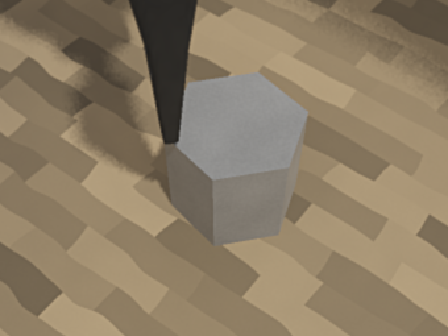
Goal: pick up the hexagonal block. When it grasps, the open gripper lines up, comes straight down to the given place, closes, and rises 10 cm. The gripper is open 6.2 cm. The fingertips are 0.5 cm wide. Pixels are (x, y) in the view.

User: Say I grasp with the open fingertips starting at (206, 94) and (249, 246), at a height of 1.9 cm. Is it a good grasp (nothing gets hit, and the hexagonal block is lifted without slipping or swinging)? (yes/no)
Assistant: yes
